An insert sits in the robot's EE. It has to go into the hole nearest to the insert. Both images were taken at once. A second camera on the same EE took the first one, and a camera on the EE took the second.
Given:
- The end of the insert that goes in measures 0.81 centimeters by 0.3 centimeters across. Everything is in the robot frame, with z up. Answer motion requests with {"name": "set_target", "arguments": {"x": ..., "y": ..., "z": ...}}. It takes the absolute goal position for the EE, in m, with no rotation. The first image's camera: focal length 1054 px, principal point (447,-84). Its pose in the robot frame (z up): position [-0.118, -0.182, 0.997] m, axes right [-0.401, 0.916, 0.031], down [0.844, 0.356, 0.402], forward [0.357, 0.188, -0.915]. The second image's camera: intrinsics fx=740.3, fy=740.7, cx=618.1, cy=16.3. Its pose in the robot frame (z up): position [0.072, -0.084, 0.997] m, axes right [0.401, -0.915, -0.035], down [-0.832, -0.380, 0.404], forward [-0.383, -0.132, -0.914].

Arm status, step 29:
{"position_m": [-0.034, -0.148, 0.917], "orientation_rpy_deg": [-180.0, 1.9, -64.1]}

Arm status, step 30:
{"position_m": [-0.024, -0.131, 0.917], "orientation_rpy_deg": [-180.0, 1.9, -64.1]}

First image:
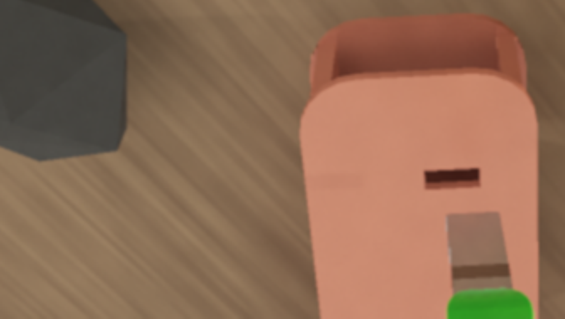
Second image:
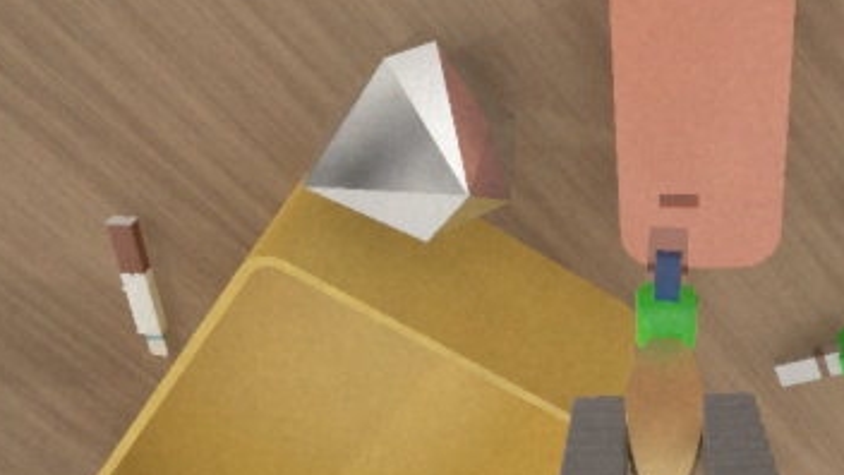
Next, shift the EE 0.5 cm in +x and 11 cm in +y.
{"name": "set_target", "arguments": {"x": -0.019, "y": -0.021, "z": 0.917}}

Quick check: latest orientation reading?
[-180.0, 1.9, -64.1]

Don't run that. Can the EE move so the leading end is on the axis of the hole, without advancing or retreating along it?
{"name": "set_target", "arguments": {"x": -0.023, "y": -0.133, "z": 0.917}}

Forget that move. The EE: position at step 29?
[-0.034, -0.148, 0.917]
